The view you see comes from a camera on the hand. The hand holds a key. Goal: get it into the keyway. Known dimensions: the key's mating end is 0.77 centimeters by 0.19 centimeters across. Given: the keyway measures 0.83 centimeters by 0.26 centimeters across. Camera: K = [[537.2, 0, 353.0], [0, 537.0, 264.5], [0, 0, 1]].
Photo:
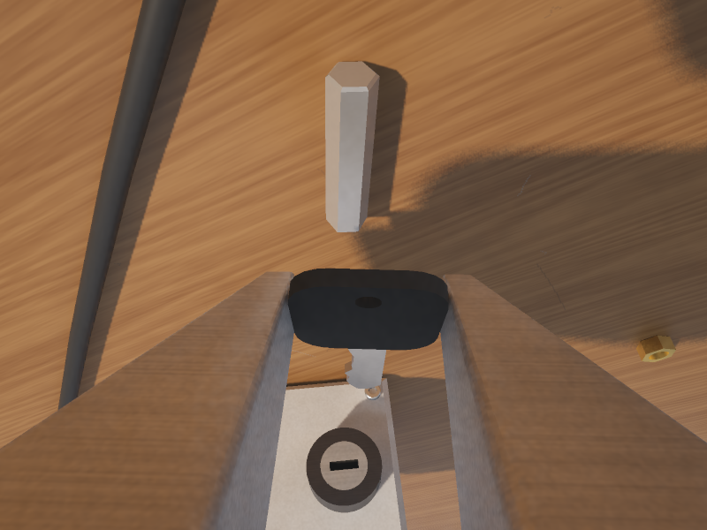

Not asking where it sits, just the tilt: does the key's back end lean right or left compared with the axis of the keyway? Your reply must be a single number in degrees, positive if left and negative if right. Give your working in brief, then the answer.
Leading end at (362, 384)
30 mm back along its center line: (365, 331)
If it were straight, that would be at (363, 316)
The difference has a component of 1.6 px right
At about 5.78 px/mm, that's 1.6 / 5.78 = 0.3 mm
Its back end leans asin(0.3 / 30) = 1° that way, so its leading end points left
Answer: -1

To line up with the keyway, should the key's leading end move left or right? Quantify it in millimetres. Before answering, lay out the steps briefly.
Leading end at (362, 384), keyway at (344, 465)
Gap along the axis ≈ 48.5 mm
Pushed straight in, it lands at (361, 449)
Its miss has a component of 17.6 px right
Scale that way ≈ 3.43 px/mm
Offset = 17.6 / 3.43 = 5.1 mm
Answer: left, 5.1 mm

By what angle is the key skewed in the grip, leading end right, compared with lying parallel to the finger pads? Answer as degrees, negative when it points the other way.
-2

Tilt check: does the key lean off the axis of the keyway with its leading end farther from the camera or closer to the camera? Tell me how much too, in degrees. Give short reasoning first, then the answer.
Leading end at (362, 384)
30 mm back along its center line: (365, 331)
If it were straight, that would be at (363, 316)
The difference has a component of 14.8 px closer to the camera
At about 5.1 px/mm, that's 14.8 / 5.1 = 2.9 mm
Its back end leans asin(2.9 / 30) = 6° that way, so its leading end points farther from the camera
Answer: farther, 6°

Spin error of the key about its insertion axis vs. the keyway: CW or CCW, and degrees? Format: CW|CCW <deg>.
CW 7

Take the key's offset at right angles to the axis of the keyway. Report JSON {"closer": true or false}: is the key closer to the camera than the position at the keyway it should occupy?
{"closer": false}

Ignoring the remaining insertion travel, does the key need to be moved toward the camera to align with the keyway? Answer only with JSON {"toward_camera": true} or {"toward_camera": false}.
{"toward_camera": true}
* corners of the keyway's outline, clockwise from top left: (329, 461), (357, 459), (358, 468), (330, 471)
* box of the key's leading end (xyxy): [357, 379, 367, 388]
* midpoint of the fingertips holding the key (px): (367, 292)
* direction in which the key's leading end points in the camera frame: [-0.01, 0.49, 0.87]
